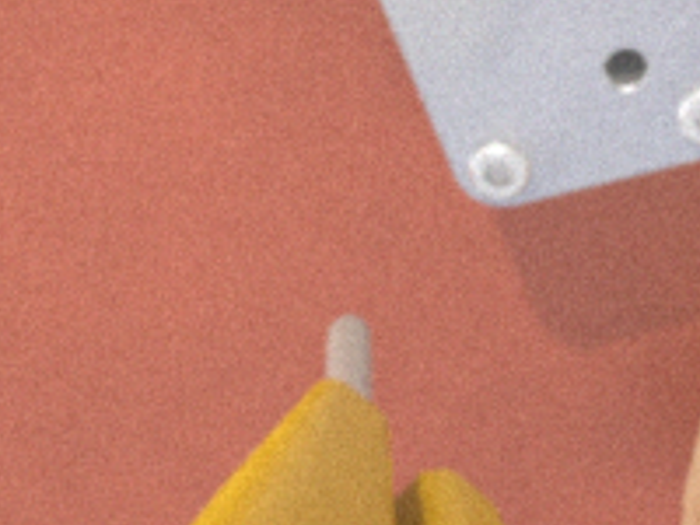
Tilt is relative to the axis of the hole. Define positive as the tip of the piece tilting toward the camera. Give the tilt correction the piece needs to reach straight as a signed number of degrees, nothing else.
19
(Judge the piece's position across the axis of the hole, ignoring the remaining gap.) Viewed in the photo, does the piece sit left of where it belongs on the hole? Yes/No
Yes
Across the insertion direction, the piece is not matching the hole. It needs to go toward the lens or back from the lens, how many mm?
Toward the lens, 19.0 mm.
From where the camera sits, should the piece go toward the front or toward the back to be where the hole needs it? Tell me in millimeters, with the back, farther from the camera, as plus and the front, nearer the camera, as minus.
-19.0 mm
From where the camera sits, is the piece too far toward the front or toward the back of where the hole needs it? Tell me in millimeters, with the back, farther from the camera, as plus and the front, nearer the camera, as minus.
+19.0 mm
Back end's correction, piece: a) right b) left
b
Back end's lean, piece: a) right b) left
a
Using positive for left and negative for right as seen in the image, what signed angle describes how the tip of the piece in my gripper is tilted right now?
7°
